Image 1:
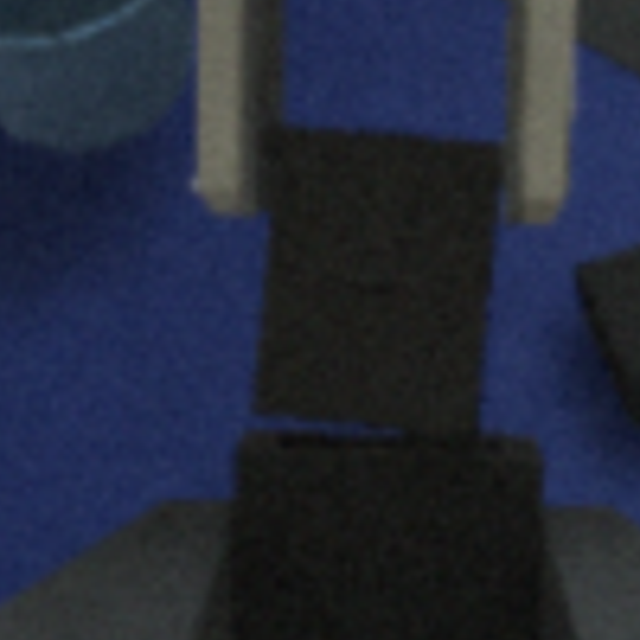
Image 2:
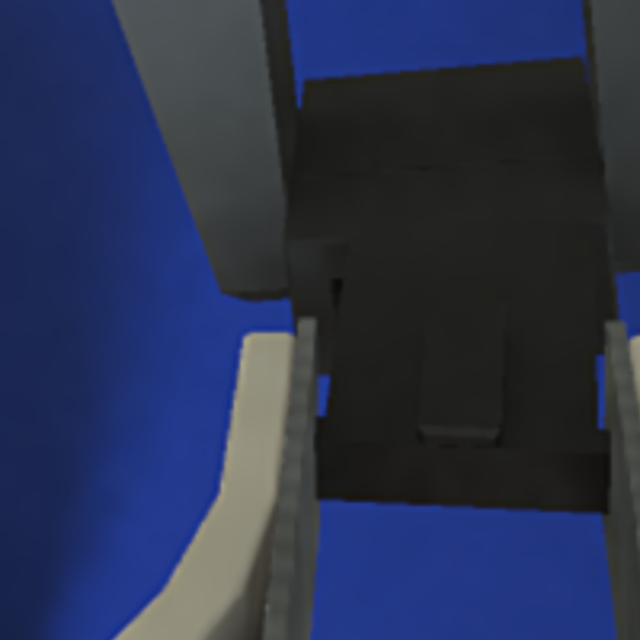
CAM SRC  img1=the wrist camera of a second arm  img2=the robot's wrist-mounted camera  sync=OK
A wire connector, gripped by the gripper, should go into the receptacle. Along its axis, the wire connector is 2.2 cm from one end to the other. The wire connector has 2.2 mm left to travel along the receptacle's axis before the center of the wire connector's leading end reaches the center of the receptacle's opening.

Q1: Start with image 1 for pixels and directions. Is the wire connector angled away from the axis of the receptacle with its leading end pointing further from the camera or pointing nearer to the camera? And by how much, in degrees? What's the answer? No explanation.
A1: nearer, 10°
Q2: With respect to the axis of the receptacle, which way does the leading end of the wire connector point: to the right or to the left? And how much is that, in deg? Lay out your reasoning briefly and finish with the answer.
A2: Leading end at [365, 427]
20 mm back along its center line: [389, 165]
If it were straight, that would be at [369, 163]
The difference has a component of 19.9 px to the right
At about 13.23 px/mm, that's 19.9 / 13.23 = 1.5 mm
Its tail end leans asin(1.5 / 20) = 4° that way, so its leading end points to the left
Final answer: left, 4°
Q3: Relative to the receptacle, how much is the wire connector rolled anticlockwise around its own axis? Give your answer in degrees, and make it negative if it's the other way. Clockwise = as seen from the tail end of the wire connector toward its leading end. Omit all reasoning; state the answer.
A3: -5
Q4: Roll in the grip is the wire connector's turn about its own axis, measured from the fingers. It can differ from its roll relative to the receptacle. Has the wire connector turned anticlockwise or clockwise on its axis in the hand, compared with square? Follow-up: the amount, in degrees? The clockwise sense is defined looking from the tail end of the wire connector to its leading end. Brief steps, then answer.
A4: Across its leading end, its midline runs from [254, 416] to [477, 437]
Square in the fingers, that would run from [254, 416] to [477, 437]
So it's rolled about 0°
Final answer: 0°
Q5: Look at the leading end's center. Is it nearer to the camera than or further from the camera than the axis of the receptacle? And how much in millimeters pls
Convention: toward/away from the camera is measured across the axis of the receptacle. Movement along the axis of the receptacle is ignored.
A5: nearer, 5.6 mm
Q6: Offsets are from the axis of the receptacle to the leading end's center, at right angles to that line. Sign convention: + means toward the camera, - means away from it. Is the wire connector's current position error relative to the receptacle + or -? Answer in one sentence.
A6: The error is +.
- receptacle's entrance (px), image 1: [389, 443]
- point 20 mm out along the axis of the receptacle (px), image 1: [393, 187]
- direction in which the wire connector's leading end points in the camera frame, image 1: [-0.09, 0.99, -0.08]
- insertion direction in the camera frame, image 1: [-0.02, 0.99, 0.10]
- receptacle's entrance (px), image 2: [453, 300]
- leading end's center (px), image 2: [472, 243]
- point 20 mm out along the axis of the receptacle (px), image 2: [457, 463]
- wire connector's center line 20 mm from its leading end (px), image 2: [460, 451]
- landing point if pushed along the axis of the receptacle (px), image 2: [471, 228]
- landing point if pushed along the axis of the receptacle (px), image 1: [364, 455]
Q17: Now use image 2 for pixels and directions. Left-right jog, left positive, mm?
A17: 1.5 mm
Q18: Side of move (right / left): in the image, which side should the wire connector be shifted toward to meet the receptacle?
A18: Left
